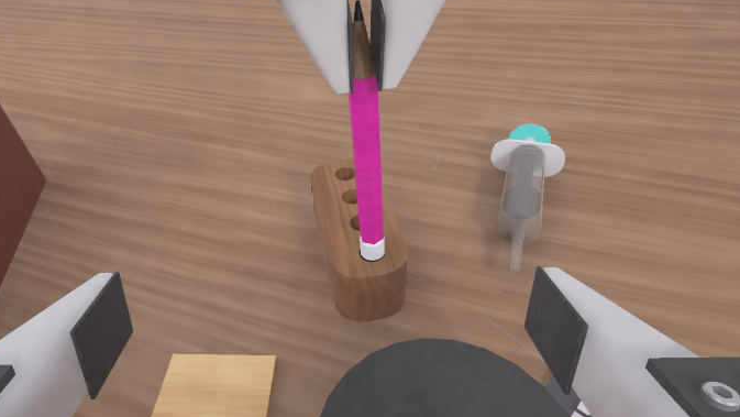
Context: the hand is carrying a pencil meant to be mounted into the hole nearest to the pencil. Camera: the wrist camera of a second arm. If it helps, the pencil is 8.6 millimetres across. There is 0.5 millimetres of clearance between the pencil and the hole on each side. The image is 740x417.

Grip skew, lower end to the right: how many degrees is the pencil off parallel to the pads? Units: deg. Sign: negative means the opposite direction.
+1

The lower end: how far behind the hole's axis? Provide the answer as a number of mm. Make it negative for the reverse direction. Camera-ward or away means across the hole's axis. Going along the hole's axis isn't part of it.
-2.7

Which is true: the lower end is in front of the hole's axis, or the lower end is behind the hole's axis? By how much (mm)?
in front, 2.7 mm

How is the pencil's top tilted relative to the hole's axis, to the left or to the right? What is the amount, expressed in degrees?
left, 2 deg

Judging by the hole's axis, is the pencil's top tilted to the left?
yes

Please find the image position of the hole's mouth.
(371, 252)

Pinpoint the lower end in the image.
(372, 253)

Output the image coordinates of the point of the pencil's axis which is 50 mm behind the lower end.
(365, 134)

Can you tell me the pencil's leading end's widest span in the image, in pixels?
18 px

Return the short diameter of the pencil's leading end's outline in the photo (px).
13 px

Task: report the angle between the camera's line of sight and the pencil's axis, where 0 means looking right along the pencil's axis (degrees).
44 deg

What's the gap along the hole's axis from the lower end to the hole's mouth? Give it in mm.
2.3 mm

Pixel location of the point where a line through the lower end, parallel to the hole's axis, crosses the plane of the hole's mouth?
(372, 257)

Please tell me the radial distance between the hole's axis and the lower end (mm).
2.8 mm
